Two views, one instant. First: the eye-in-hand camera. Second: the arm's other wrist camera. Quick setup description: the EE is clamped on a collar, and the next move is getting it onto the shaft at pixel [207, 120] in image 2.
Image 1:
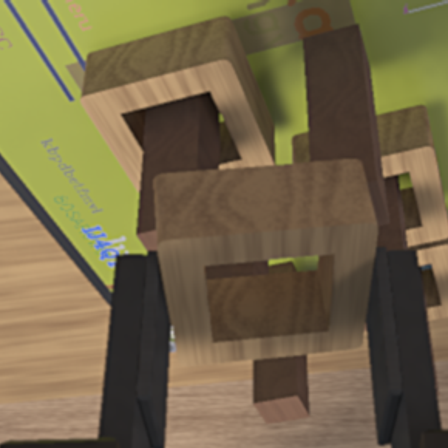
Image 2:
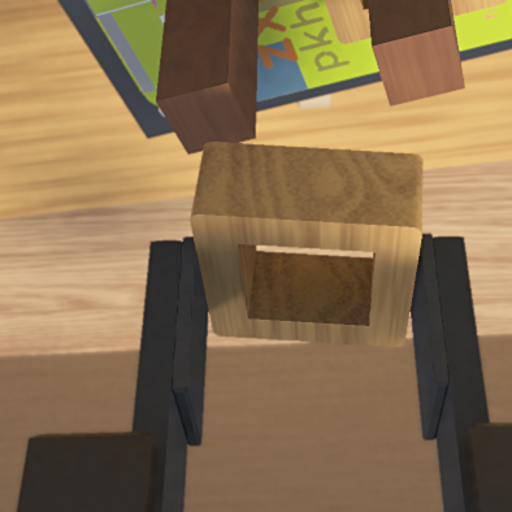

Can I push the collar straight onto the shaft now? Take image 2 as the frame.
Not yet. Swing the collar's back end 5° to the right and 2° toward the viewer, pivoting on its leading end. Roll it 17° anticlockwise, as seen from its back end. Move the collar 17 mm to the left and 7 mm toward the viewer. Then push it straight on.
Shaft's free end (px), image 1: (351, 209)
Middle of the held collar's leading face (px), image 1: (261, 236)
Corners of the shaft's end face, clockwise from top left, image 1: (311, 195), (376, 180), (389, 223), (328, 236)
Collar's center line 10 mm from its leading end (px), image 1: (267, 283)
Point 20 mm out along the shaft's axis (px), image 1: (359, 298)
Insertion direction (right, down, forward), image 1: [-0.04, -0.85, 0.52]
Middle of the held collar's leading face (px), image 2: (314, 217)
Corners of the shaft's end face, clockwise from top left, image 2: (155, 101), (228, 83), (256, 138), (188, 154)
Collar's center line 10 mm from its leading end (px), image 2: (309, 268)
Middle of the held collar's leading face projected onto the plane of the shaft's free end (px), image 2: (312, 156)
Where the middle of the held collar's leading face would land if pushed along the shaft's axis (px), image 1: (260, 179)
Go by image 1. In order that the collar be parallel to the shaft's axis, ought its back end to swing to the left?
Yes
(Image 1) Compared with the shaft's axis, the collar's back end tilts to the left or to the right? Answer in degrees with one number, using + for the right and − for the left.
6
